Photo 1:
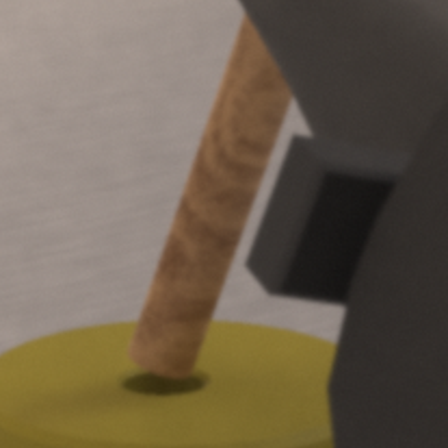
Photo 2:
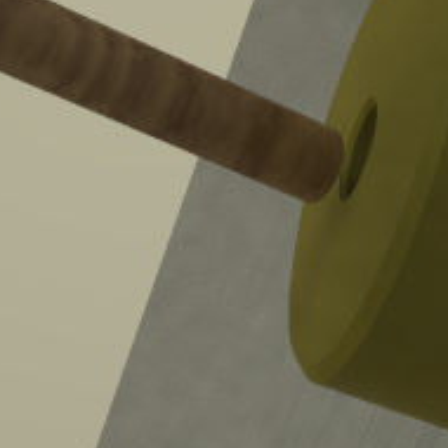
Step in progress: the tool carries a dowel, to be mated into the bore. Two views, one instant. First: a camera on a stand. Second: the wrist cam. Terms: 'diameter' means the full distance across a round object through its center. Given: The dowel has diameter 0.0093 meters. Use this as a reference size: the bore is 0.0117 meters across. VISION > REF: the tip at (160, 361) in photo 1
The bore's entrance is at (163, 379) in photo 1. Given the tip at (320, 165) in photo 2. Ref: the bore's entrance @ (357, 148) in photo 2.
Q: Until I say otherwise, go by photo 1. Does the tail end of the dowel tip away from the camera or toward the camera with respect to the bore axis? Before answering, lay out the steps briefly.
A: If it were straight, the dowel would be seen about 72° from end-on
It's seen about 67° from end-on
Its tail end leans 72 - 67 = 5° toward the camera, so its tip points away from the camera
Answer: Toward

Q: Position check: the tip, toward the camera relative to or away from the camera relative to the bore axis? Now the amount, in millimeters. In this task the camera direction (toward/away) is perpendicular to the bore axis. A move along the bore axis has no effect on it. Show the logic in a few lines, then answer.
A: Photo 1: tip at (160, 361), bore at (163, 379)
Photo 2: tip at (320, 165), bore at (357, 148)
Let g be the gap along the axis, d the offset away from photo 1's camera, and s the offset to the right in photo 1
s ≈ -0.5 mm
In photo 1 it looks 2.5 mm out along the axis: 0.95 g + 0.32 d = 2.5
In photo 2 it looks 3.3 mm across the axis (down is positive): -0.85 d - 0.53 s = 3.3
Solving: g = 3.8 mm, d = -3.6 mm
Answer: Toward, 3.6 mm

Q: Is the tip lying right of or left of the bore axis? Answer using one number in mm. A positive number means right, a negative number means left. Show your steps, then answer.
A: Tip at (160, 361), bore at (163, 379)
Gap along the axis ≈ 3.9 mm
Pushed straight in, it lands at (160, 388)
Its miss has a component of 3.4 px left
Scale that way ≈ 7.27 px/mm
Offset = 3.4 / 7.27 = 0.5 mm
Answer: -0.5
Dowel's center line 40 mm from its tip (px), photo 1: (256, 89)
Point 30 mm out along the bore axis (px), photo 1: (163, 168)
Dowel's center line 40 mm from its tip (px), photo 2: (18, 32)
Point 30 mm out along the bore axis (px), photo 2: (122, 68)
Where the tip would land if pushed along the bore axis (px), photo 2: (352, 176)

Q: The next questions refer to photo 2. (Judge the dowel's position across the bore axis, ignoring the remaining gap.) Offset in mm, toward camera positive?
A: 1.5 mm

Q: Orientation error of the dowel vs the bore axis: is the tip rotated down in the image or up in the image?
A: Down

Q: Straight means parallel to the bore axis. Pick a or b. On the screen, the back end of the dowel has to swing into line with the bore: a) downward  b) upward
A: a
